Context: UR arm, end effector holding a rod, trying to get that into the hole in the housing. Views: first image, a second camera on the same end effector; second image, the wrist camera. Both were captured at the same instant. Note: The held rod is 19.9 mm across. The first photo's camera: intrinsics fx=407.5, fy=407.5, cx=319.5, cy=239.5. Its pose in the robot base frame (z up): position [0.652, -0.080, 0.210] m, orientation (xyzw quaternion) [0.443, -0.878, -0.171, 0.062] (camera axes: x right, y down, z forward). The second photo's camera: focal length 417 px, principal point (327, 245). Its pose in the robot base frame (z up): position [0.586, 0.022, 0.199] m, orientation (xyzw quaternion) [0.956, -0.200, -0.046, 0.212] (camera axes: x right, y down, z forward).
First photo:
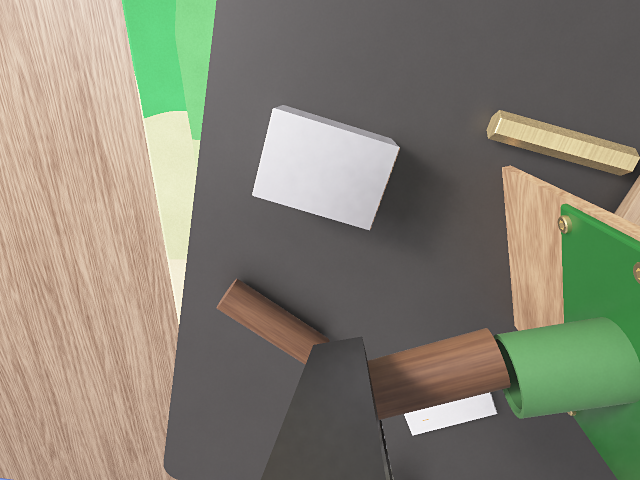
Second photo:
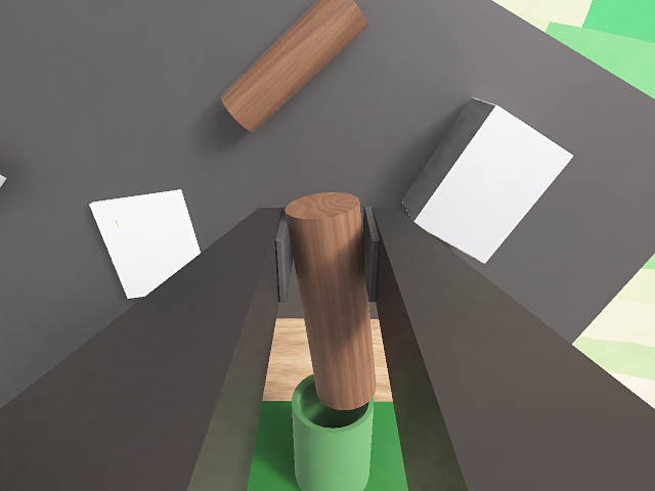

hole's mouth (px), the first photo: (506, 375)
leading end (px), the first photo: (497, 357)
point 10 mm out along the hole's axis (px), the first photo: (476, 379)
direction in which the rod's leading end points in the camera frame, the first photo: [0.94, -0.31, -0.15]
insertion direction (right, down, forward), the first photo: [0.97, -0.20, -0.12]
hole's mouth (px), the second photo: (332, 398)
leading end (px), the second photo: (346, 386)
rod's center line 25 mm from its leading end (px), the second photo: (338, 325)
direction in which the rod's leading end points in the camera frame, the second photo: [0.12, 0.90, 0.43]
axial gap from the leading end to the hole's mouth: 1.3 mm
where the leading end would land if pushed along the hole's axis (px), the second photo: (346, 389)
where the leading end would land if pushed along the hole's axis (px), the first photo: (501, 356)
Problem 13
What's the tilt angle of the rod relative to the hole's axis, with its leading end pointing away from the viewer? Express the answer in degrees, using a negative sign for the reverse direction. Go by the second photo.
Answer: 1
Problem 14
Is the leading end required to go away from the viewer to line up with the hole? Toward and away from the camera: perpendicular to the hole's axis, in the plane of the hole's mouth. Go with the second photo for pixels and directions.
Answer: no
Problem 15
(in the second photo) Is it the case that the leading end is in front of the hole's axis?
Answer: no
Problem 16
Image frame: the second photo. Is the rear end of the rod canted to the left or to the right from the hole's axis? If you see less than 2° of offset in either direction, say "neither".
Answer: left
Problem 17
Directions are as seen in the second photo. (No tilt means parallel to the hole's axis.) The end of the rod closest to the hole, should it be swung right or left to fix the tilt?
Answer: It should be swung left.
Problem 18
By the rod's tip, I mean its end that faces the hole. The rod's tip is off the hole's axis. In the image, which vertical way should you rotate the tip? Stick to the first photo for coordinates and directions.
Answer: Down
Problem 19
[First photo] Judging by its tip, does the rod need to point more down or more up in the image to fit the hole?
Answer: down
